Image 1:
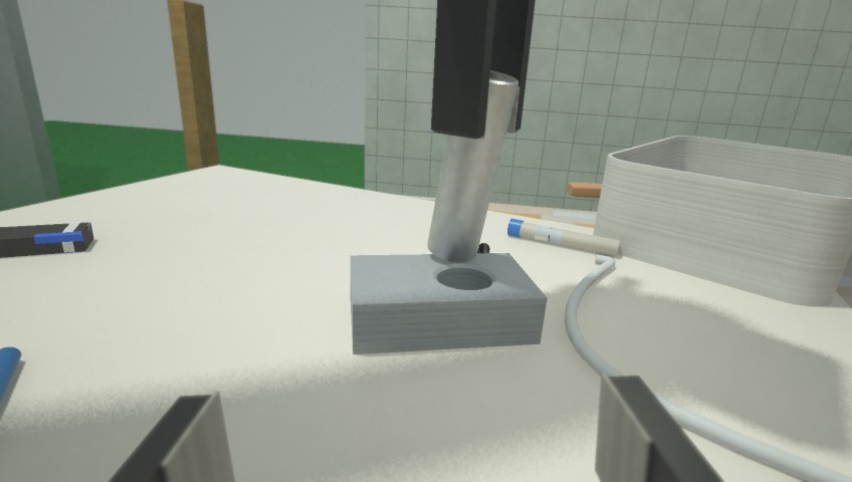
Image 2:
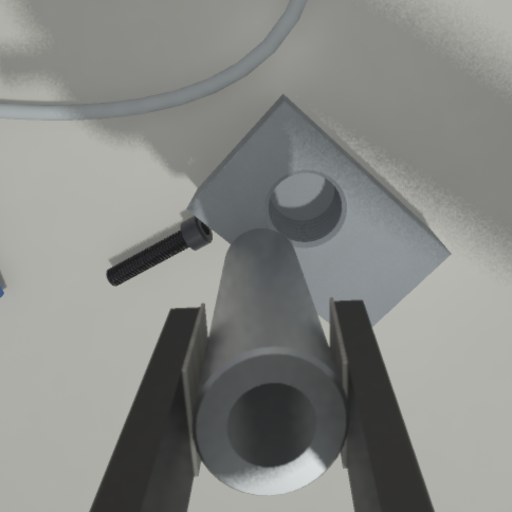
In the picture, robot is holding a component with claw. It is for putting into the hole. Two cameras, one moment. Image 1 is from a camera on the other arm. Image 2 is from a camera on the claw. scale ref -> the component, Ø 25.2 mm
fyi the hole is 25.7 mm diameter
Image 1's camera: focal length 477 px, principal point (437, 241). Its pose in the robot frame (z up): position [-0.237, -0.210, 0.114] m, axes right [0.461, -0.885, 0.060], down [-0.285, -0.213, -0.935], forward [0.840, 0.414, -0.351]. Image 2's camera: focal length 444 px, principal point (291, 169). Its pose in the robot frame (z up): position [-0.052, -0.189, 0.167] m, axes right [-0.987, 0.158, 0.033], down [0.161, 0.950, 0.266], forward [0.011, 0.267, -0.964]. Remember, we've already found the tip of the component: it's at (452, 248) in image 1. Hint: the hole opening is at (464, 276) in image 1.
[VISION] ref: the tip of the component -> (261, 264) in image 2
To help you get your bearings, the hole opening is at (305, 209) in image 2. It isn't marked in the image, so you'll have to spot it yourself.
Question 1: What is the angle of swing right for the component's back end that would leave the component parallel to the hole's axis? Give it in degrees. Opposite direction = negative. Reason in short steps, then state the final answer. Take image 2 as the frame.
Leading end at (261, 264)
50 mm back along its center line: (265, 328)
If it were straight, that would be at (254, 363)
The difference has a component of 13.0 px right
At about 4.24 px/mm, that's 13.0 / 4.24 = 3.1 mm
Its back end leans asin(3.1 / 50) = 4° that way, so its leading end points left
=> -4
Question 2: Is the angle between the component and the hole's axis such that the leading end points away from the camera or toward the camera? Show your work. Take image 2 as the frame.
If it were straight, the component would be seen about 27° from end-on
It's seen about 17° from end-on
Its back end leans 27 - 17 = 10° toward the camera, so its leading end points away from the camera
=> away
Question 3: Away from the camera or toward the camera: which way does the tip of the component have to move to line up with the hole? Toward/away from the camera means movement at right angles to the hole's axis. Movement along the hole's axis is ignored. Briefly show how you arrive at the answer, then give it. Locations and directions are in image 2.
Image 2: leading end at (261, 264), hole at (305, 209)
Image 1: leading end at (452, 248), hole at (464, 276)
Let g be the gap along the axis, d the offset away from image 2's camera, and s the offset to the right in image 2
s ≈ -16.1 mm
In image 2 it looks 15.7 mm out along the axis: 0.36 g + 0.92 d + 0.14 s = 15.7
In image 1 it looks 13.1 mm out along the axis: 0.91 g + 0.21 d - 0.36 s = 13.1
Solving: g = 3.9 mm, d = 18.0 mm
=> toward
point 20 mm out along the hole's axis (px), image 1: (468, 234)
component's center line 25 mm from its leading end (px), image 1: (461, 203)
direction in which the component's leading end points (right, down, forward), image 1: [-0.17, 0.86, 0.48]
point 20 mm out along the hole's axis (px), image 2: (309, 233)
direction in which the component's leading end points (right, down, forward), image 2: [-0.09, -0.09, 0.99]
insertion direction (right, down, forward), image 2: [-0.03, -0.27, 0.96]
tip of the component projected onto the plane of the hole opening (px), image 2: (261, 258)
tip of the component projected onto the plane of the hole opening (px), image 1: (451, 255)
